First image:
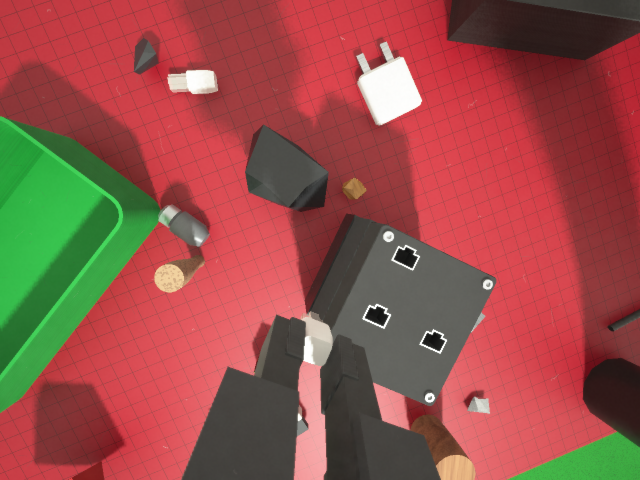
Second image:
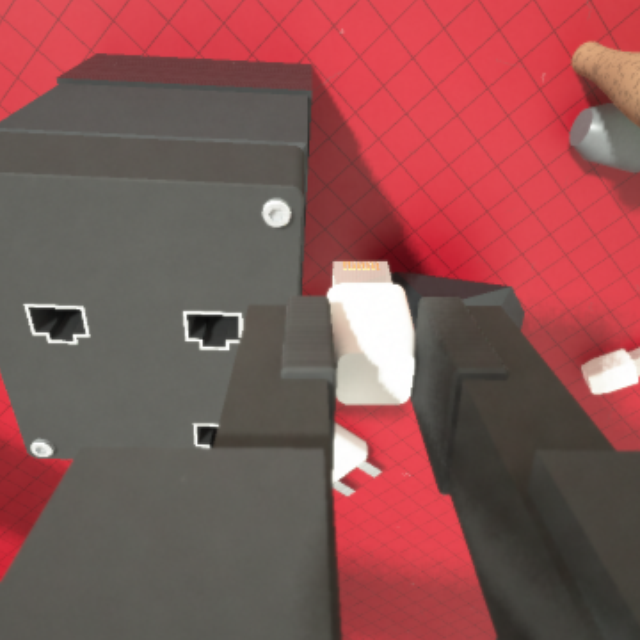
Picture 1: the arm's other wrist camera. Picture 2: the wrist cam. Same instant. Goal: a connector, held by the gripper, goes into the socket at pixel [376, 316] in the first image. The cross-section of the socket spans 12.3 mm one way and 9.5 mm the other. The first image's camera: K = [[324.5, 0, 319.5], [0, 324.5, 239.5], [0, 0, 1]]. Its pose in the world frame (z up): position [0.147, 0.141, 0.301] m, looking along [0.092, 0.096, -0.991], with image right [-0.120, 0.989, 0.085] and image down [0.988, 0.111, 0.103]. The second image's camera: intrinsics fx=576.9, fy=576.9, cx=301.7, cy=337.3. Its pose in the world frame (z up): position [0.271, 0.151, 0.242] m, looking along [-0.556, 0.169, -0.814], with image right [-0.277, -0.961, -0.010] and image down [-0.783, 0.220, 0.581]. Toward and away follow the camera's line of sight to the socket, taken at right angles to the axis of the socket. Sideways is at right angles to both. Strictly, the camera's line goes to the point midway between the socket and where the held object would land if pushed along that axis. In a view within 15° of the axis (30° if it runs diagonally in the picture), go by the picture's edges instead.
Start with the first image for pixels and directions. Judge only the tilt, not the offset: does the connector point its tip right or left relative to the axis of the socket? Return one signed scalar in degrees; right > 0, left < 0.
0

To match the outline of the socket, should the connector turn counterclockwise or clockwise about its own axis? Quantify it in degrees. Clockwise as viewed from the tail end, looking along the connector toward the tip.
Clockwise, 3°

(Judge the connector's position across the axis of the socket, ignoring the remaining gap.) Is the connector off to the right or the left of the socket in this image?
The left

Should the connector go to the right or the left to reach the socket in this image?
The right

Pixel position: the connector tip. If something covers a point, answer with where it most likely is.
[310, 321]

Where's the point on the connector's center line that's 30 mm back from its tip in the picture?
[314, 345]

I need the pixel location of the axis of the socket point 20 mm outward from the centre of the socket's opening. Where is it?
[387, 330]

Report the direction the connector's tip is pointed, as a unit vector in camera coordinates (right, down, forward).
[-0.08, -0.10, 0.99]

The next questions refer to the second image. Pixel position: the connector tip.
[359, 274]

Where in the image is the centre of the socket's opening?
[213, 327]

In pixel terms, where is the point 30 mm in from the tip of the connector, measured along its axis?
[371, 357]

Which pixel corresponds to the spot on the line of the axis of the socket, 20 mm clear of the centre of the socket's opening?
[200, 381]

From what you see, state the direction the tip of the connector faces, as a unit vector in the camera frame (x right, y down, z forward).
[0.01, -0.58, 0.81]

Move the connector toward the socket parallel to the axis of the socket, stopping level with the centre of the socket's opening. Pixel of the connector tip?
[358, 270]

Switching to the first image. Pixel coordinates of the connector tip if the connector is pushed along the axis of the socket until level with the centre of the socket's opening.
[310, 320]

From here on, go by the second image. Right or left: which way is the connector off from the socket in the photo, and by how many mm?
Right, 32.3 mm

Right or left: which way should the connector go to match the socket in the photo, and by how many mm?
Left, 32.3 mm
